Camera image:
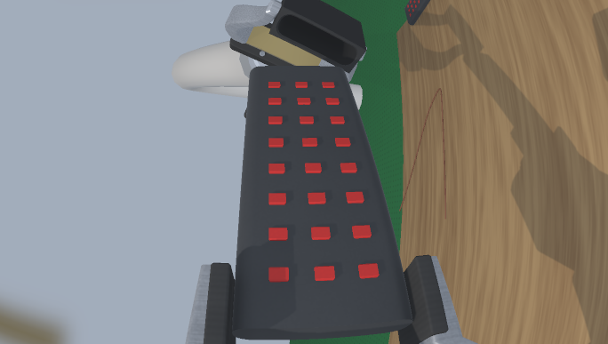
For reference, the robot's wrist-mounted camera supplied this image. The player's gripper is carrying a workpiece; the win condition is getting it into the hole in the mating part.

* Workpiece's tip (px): (297, 77)
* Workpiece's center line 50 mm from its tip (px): (307, 150)
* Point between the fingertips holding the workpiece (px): (321, 279)
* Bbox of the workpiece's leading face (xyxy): [249, 65, 344, 88]
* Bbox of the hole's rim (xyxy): [277, 16, 356, 65]
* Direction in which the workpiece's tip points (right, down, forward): [0.02, -0.73, 0.69]
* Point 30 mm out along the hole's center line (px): (316, 69)
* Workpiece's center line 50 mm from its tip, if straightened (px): (286, 152)
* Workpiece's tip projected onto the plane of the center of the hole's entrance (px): (302, 46)
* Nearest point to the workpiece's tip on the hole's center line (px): (316, 72)
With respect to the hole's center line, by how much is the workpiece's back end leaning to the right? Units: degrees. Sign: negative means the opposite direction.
9
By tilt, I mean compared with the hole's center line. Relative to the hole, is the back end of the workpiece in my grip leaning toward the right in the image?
Yes
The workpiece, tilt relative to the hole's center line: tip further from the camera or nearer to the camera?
Further
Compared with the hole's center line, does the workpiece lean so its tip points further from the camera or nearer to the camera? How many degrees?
Further, 2°
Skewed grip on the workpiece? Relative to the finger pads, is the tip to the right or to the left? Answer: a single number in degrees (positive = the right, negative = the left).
0
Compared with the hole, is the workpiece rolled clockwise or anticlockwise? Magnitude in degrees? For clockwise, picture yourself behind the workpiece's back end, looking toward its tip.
Anticlockwise, 25°
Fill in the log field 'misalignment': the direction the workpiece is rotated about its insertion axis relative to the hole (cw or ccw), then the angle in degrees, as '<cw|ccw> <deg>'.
ccw 25
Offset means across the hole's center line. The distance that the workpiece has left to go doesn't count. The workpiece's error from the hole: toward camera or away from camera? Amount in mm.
Away from camera, 4 mm.
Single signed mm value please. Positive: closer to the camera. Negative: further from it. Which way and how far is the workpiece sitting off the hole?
-4
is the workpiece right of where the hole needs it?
no
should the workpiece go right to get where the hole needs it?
yes
